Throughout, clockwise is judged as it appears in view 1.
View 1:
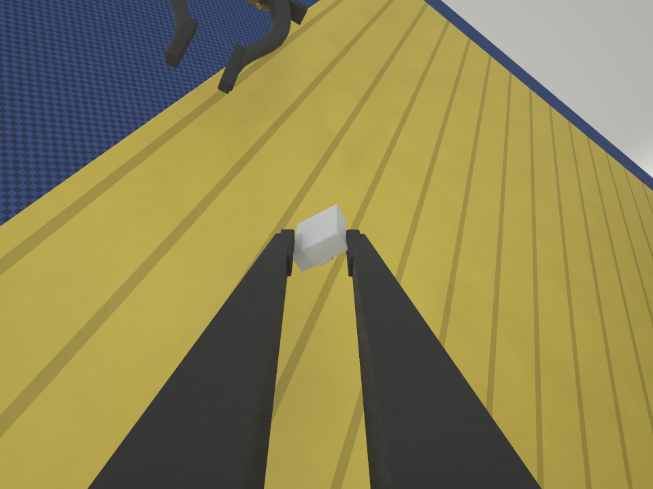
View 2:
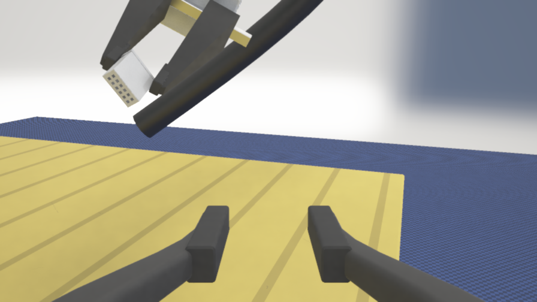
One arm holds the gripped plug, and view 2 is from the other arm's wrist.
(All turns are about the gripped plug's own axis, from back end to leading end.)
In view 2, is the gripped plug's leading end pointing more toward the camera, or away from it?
toward
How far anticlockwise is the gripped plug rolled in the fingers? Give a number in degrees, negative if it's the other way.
31
